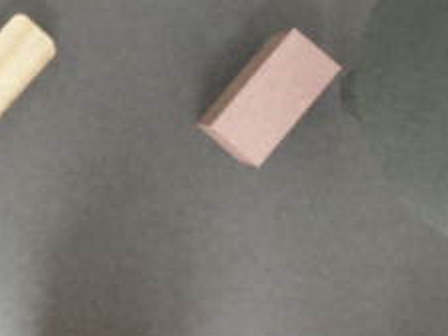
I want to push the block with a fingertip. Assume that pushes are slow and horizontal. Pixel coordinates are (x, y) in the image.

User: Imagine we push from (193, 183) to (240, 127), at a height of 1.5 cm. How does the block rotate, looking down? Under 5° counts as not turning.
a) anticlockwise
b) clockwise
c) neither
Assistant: c
